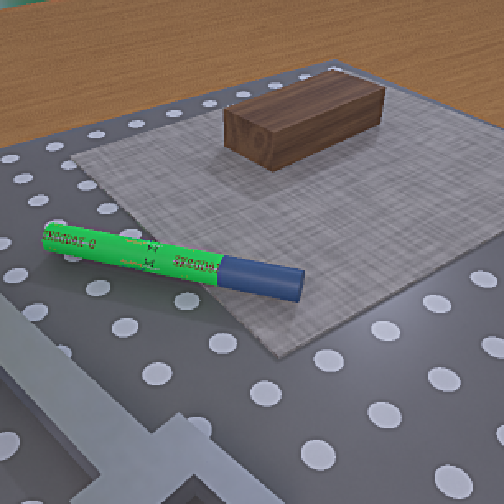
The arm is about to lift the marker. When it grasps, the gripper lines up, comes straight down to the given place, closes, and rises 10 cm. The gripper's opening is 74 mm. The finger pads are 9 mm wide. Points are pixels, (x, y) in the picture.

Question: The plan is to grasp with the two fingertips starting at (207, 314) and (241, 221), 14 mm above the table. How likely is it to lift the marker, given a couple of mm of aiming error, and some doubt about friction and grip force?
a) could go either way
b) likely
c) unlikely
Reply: c
